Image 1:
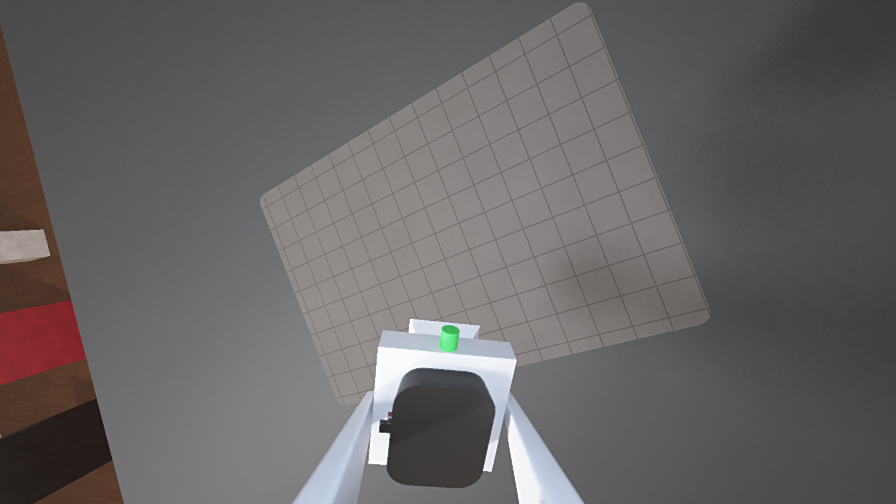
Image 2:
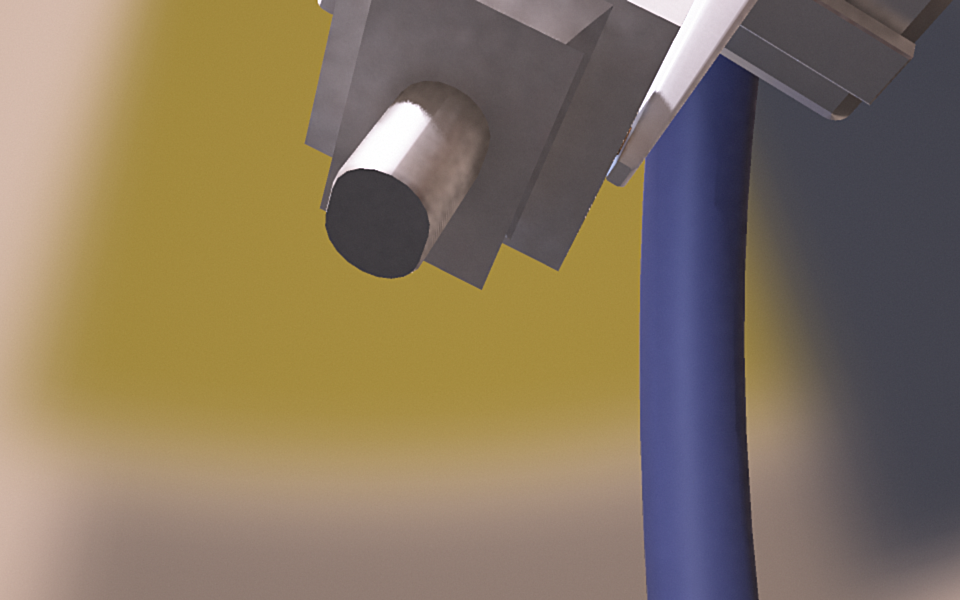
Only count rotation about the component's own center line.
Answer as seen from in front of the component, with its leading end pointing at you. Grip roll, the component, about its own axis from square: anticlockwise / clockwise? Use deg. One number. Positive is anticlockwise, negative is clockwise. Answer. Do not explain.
6.9
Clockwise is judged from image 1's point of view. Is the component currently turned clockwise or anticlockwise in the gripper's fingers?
clockwise
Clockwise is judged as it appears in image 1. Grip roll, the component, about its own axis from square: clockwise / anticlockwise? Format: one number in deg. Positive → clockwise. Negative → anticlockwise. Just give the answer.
6.9
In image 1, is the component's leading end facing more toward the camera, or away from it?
away
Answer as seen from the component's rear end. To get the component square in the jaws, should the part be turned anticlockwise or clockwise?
anticlockwise
